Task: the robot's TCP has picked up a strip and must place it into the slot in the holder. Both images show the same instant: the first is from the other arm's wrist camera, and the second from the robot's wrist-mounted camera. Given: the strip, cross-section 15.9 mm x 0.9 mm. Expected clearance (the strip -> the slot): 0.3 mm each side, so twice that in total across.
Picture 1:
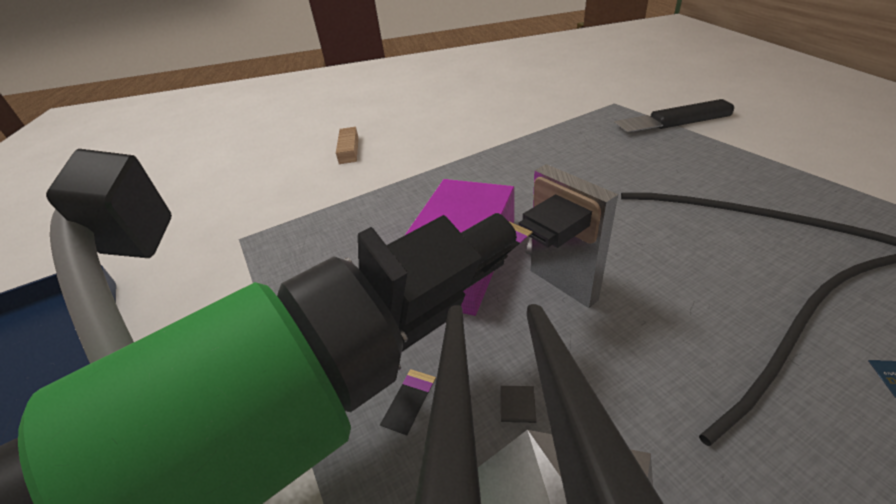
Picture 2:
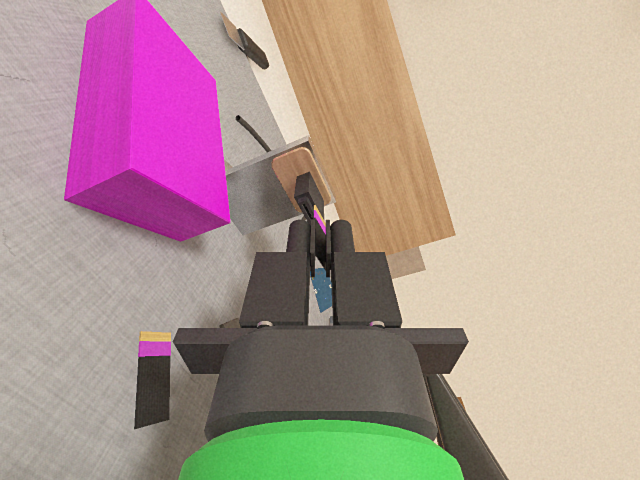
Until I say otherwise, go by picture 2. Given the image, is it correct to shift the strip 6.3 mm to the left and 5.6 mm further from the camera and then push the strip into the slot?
Not yet. Tilt the strip's back end 7° nearer to the camera, pivoting on its leading end. Then make that move, and slide it straight in.
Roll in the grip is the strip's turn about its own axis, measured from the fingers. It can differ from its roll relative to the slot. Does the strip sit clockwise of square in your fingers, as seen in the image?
No
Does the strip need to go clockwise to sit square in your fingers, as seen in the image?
Yes
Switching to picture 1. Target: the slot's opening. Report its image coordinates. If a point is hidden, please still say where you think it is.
(533, 234)
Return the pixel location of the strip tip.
(519, 226)
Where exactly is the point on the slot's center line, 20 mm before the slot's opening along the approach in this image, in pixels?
(505, 252)
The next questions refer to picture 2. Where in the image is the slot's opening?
(309, 215)
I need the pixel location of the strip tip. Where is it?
(320, 214)
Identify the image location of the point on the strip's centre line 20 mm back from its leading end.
(320, 240)
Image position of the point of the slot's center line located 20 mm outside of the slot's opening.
(308, 235)
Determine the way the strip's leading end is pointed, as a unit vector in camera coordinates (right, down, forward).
[-0.01, -0.73, 0.68]
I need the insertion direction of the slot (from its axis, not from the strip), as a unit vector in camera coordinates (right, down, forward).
[0.00, -0.64, 0.77]
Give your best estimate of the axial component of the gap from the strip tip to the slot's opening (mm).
7.8
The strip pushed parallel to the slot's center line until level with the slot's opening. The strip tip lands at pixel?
(320, 207)
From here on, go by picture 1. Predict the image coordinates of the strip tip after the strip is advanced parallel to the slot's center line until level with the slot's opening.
(529, 220)
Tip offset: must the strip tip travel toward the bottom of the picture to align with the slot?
yes
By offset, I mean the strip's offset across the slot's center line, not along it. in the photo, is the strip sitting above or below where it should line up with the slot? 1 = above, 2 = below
1
